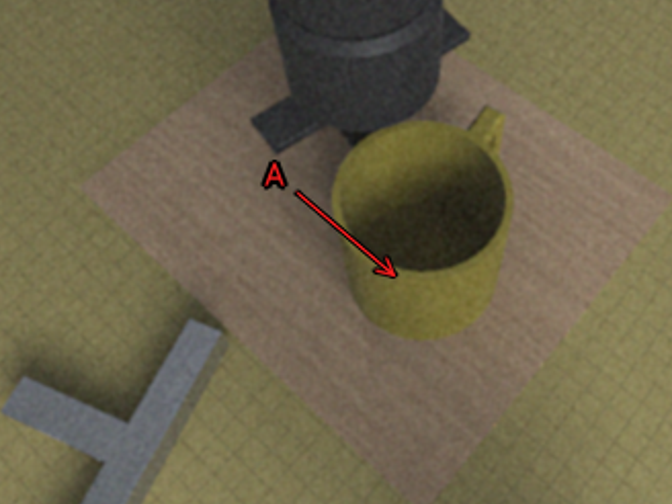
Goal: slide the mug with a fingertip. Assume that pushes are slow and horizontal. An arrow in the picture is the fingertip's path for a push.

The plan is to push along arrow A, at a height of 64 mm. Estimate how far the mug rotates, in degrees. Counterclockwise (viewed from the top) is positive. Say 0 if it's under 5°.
41
